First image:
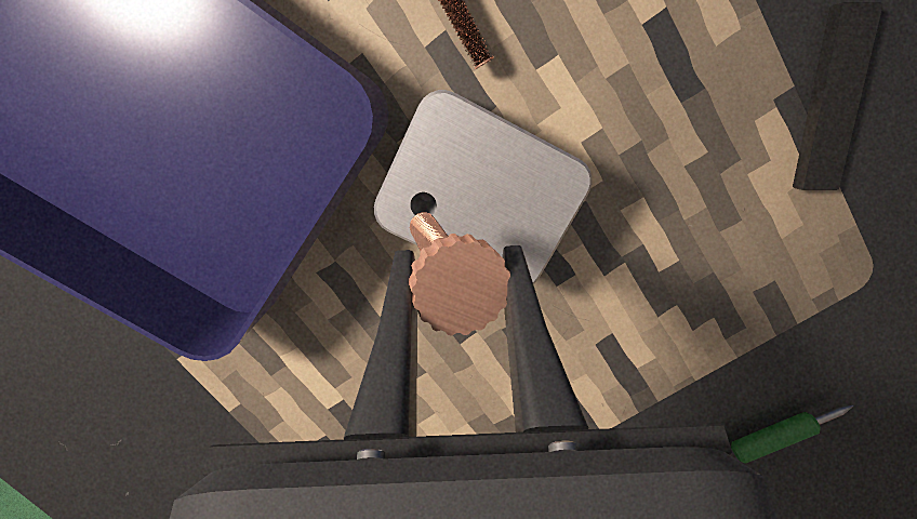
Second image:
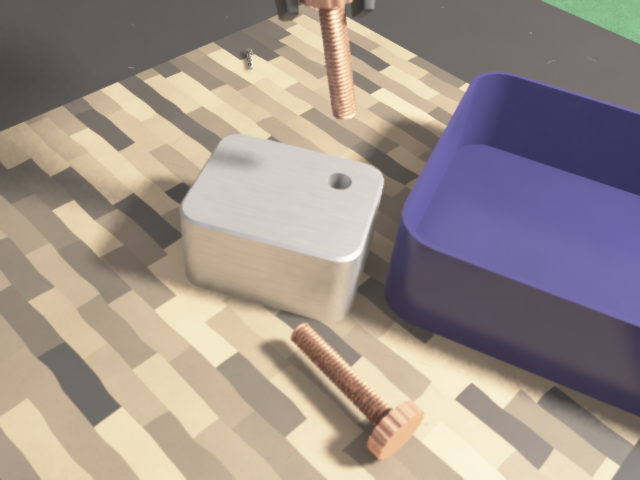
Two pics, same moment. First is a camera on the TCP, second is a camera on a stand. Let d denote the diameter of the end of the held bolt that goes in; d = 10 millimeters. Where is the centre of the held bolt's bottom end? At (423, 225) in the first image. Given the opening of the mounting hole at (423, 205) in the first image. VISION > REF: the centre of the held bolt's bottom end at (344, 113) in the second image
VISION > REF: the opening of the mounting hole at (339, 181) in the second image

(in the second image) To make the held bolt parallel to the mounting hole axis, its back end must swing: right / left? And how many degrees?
right, 12°
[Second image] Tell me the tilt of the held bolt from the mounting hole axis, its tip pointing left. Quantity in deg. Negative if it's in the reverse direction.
-12
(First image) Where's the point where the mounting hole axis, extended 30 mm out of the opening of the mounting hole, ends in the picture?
(418, 221)
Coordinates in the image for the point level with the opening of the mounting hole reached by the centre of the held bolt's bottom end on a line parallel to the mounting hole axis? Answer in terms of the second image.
(335, 182)
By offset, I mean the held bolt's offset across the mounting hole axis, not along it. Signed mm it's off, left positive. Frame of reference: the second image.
1.9 mm
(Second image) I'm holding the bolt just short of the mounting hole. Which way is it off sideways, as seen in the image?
Left.
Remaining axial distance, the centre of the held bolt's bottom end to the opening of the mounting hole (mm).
37.6 mm
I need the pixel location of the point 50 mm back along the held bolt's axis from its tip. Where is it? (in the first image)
(453, 275)
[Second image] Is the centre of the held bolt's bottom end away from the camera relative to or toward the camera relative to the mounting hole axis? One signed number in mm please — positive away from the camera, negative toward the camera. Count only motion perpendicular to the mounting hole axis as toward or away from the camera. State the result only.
-1.0
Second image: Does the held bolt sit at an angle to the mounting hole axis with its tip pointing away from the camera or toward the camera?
away
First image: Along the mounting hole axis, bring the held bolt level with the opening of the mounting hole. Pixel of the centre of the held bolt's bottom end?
(428, 204)
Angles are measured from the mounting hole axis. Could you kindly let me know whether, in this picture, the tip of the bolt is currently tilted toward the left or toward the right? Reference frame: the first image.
The tip is tilted toward the left.
